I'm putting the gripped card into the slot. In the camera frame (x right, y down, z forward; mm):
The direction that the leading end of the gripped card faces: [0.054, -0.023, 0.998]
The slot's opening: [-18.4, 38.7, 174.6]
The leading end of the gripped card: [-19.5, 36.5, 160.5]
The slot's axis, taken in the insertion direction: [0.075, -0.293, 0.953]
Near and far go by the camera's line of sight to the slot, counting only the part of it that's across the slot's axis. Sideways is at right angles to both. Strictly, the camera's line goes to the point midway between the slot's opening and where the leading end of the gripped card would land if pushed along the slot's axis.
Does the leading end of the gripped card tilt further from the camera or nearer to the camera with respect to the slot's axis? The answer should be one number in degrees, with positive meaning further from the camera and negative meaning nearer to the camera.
15

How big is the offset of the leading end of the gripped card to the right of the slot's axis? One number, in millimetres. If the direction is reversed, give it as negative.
-2

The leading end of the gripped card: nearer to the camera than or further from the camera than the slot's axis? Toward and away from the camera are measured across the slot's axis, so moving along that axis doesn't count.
Nearer
